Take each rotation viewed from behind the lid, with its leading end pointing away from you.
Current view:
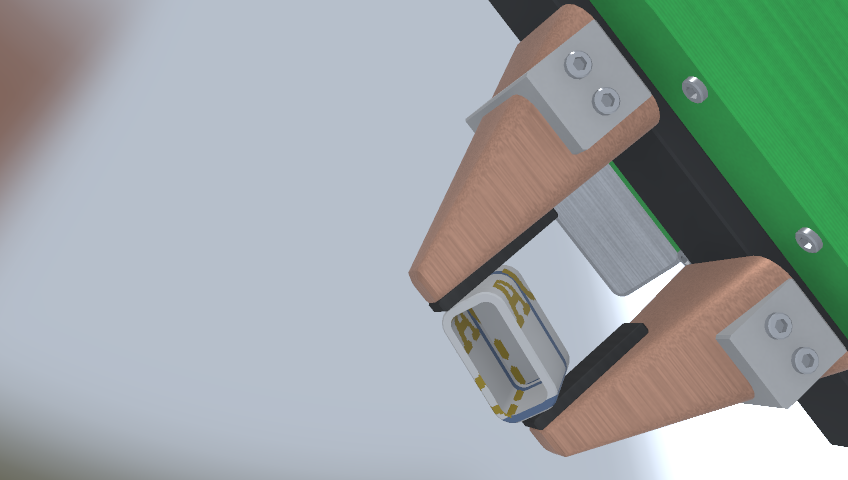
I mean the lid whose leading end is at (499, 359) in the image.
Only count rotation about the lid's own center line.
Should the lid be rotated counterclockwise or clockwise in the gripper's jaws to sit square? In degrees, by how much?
clockwise, 7 deg
